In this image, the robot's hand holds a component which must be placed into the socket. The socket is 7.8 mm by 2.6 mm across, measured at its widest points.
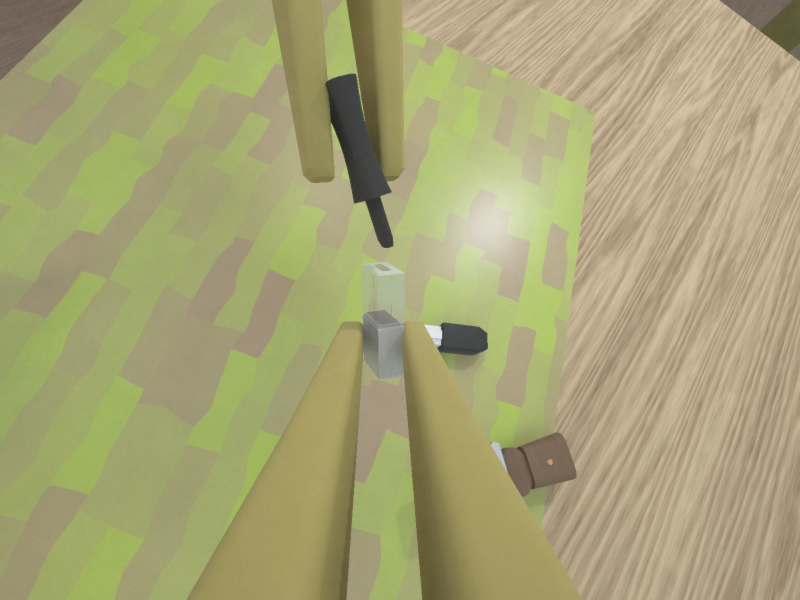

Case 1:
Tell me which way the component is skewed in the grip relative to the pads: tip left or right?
right

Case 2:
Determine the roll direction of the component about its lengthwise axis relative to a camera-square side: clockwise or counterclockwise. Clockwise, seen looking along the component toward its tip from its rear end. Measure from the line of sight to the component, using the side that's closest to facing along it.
counterclockwise

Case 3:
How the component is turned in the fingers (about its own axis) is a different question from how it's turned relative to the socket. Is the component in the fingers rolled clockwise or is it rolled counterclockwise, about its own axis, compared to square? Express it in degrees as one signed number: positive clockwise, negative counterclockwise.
1

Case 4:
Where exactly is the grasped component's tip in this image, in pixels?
(387, 246)

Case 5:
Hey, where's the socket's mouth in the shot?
(381, 267)

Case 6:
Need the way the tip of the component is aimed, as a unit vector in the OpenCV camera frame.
[0.29, 0.92, 0.26]

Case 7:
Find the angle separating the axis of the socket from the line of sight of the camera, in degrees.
77

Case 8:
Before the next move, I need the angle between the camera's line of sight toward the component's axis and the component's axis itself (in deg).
82

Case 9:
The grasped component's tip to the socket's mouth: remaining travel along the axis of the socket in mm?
5.2 mm

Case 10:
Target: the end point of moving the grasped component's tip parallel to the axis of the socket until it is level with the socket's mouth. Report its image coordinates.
(387, 267)

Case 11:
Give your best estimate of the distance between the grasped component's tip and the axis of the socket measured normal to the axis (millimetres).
1.5
